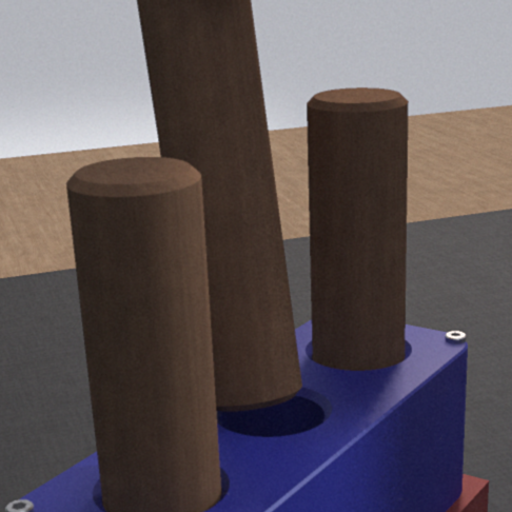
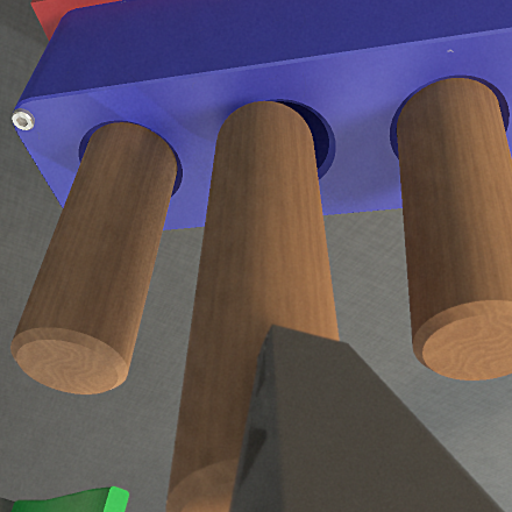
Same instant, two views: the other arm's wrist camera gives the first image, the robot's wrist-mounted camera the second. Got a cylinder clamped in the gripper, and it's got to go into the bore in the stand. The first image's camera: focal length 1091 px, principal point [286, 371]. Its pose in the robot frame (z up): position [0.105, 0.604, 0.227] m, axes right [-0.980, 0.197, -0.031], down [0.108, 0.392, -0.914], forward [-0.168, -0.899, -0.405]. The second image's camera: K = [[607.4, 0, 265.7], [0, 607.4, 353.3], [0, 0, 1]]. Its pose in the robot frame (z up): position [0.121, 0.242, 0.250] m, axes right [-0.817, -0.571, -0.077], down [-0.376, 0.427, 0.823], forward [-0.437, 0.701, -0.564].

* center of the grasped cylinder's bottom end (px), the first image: [251, 398]
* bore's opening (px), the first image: [272, 409]
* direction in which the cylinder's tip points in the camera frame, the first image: [0.13, 0.97, 0.21]
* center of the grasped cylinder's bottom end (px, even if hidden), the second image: [264, 147]
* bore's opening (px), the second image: [281, 148]
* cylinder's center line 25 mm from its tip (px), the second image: [264, 189]
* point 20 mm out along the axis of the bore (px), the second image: [276, 193]
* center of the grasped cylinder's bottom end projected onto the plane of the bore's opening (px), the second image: [265, 139]
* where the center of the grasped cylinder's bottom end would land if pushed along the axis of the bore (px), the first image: [252, 411]
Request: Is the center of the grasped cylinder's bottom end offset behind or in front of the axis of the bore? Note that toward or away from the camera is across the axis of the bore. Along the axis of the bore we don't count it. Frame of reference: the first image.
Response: in front
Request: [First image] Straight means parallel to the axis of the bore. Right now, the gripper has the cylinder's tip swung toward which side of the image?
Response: Right
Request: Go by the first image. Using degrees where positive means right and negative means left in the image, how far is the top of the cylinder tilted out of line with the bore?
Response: -5°
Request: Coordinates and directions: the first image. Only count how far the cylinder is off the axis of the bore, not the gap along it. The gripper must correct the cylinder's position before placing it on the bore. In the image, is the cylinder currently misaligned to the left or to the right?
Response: To the left
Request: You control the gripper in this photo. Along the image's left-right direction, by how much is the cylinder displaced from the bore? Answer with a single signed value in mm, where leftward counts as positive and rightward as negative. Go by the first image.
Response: +5 mm
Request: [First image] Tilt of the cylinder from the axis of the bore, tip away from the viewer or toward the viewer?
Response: toward
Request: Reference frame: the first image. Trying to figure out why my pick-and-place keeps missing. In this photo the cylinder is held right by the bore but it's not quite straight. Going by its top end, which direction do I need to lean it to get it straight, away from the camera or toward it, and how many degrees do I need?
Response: Toward the camera, 12°
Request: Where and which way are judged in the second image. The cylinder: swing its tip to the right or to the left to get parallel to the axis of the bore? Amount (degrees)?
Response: 3° right
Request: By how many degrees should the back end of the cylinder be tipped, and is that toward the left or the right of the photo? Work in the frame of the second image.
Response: 3°, toward the left.
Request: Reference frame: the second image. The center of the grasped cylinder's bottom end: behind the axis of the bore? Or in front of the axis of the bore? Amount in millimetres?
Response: 3 mm in front
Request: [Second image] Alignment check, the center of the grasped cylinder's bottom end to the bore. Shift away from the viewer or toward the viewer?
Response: away
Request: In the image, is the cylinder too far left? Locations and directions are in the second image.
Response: Yes
